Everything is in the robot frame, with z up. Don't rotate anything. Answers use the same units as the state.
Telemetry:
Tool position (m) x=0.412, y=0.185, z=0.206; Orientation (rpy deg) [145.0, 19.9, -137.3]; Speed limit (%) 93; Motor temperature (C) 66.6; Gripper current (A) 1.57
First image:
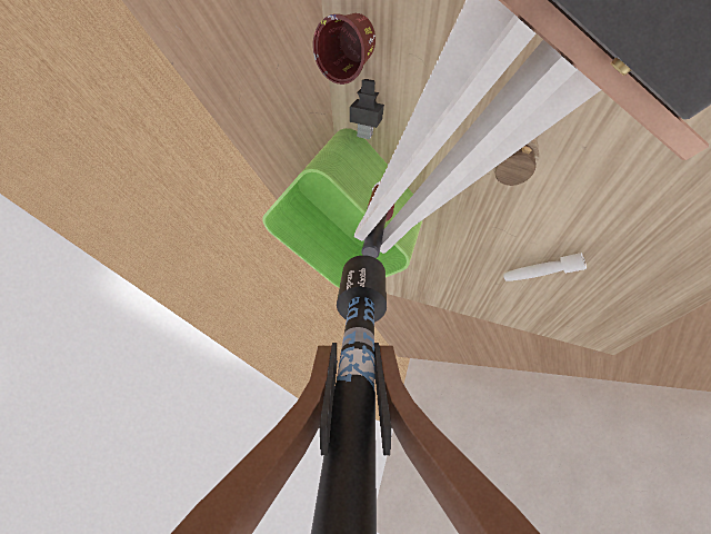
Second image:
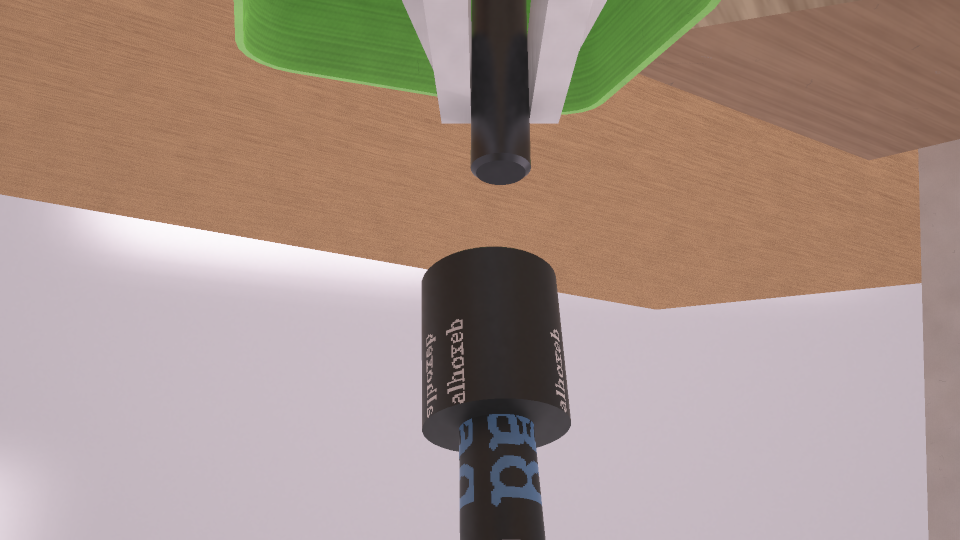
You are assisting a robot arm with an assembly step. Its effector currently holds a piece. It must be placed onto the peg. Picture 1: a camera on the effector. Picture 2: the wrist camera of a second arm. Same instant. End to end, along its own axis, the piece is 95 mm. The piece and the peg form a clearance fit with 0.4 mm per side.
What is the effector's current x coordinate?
0.412 m
